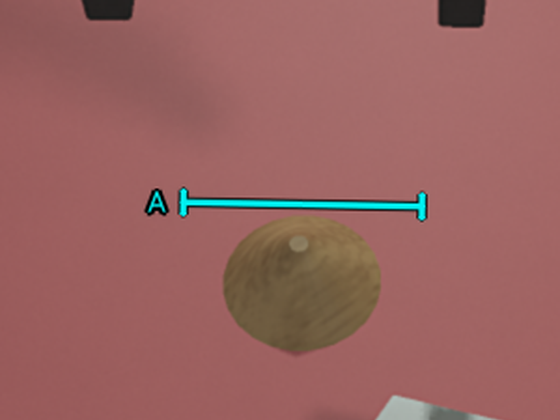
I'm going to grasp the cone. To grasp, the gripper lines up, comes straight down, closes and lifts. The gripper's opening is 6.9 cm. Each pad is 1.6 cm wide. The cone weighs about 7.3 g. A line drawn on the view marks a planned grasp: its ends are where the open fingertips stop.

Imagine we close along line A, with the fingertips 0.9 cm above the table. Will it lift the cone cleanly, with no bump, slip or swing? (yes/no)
no
